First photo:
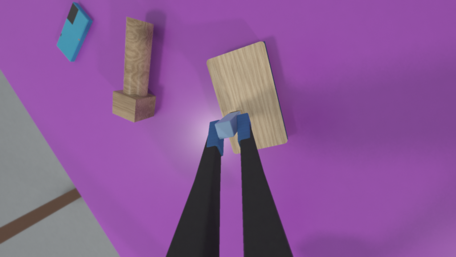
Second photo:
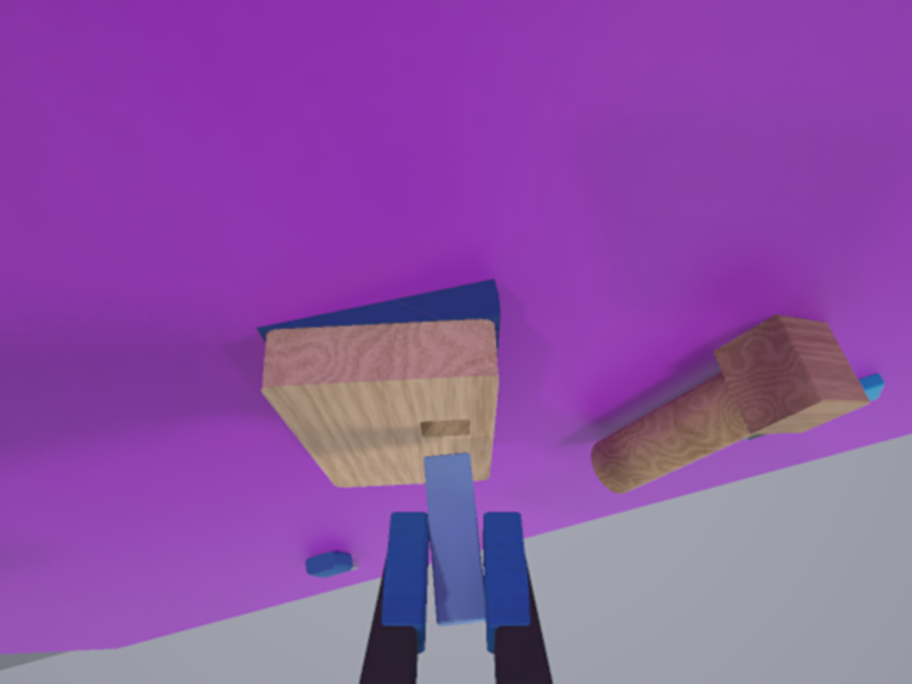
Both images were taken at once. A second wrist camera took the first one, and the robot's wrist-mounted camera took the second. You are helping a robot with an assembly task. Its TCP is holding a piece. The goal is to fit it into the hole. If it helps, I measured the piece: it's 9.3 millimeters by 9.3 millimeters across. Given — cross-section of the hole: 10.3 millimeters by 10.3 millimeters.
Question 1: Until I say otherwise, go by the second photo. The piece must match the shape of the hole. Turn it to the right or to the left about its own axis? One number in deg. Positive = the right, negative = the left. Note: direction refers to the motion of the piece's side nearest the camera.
-1
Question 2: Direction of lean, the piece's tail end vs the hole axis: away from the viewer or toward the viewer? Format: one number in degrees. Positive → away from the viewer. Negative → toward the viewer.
0
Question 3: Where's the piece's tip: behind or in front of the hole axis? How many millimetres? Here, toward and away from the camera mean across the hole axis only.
Behind, 0.7 mm
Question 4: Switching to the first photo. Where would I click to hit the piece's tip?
[235, 118]
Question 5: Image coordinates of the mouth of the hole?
[236, 117]
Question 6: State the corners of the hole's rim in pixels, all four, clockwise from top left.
[228, 112], [241, 109], [245, 122], [232, 126]
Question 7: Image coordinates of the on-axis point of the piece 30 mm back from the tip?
[224, 129]
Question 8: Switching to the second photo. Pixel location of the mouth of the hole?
[445, 428]
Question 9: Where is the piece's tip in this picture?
[446, 460]
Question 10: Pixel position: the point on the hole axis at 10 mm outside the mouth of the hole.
[447, 476]
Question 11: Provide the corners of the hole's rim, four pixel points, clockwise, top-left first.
[419, 421], [470, 419], [470, 435], [422, 437]
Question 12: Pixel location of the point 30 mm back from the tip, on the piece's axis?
[461, 618]
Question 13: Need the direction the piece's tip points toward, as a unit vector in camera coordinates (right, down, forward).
[-0.10, -0.89, 0.44]
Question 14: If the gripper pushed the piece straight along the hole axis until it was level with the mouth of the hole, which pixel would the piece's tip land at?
[445, 429]
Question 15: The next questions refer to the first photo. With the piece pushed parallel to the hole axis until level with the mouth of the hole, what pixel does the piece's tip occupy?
[236, 116]
